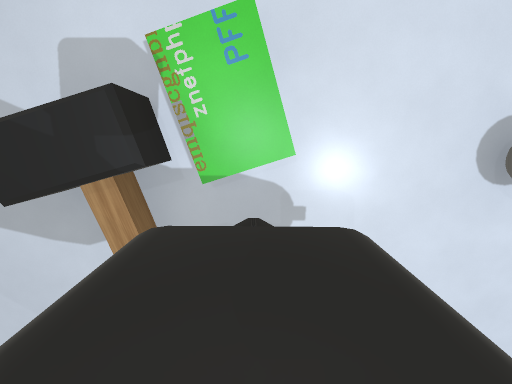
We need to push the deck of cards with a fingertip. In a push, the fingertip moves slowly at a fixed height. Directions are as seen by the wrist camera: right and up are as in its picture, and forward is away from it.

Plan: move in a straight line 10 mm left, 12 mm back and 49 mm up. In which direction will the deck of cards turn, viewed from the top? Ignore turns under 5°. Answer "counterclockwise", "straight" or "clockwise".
straight
